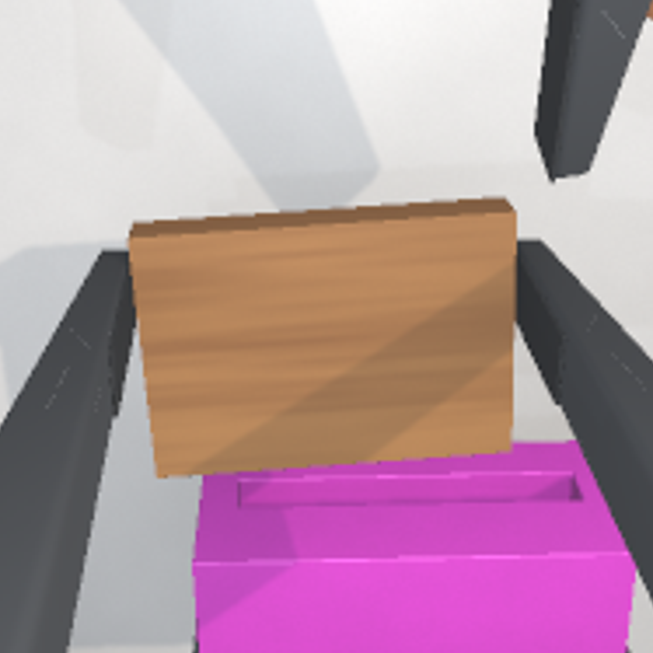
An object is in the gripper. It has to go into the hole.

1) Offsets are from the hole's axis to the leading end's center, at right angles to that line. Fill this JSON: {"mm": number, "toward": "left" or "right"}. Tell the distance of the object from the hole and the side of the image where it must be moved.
{"mm": 13.9, "toward": "right"}
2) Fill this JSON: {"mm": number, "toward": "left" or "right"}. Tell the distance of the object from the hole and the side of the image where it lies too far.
{"mm": 13.9, "toward": "left"}
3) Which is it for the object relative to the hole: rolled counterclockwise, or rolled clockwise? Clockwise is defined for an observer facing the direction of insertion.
Counterclockwise
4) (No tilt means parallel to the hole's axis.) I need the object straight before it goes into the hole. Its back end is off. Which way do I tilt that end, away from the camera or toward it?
Toward the camera.
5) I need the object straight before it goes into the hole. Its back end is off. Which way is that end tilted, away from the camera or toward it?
Away from the camera.
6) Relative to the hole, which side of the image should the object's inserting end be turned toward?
Left
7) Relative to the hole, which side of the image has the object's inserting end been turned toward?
Right
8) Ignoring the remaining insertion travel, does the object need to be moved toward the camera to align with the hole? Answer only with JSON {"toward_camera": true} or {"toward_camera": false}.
{"toward_camera": false}
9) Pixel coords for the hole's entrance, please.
x=408, y=489
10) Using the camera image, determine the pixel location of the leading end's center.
x=333, y=453
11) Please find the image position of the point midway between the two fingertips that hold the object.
x=322, y=268
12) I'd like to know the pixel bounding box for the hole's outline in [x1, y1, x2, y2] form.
[238, 472, 583, 507]
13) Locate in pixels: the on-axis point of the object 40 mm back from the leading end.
x=323, y=254
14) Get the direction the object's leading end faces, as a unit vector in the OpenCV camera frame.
[0.06, 0.95, 0.31]
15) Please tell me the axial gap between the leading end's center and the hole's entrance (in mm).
11.4 mm
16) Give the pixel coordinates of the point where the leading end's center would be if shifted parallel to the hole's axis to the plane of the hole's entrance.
x=333, y=503
